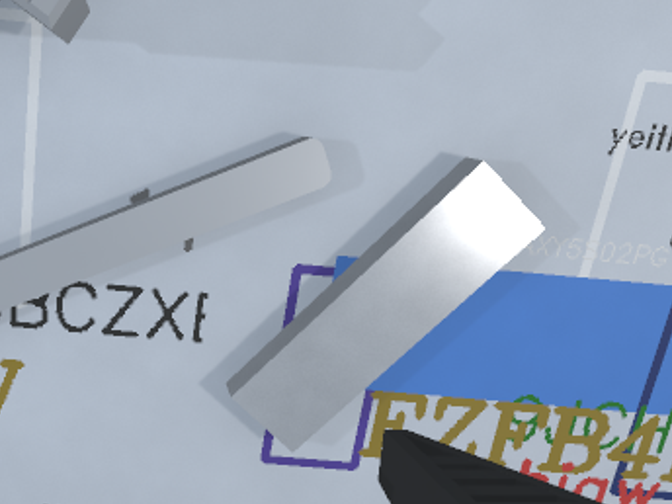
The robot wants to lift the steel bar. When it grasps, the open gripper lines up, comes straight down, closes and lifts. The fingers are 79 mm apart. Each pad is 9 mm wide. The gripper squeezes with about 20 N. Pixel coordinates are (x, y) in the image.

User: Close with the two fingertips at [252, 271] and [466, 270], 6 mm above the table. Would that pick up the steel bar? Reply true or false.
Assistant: false
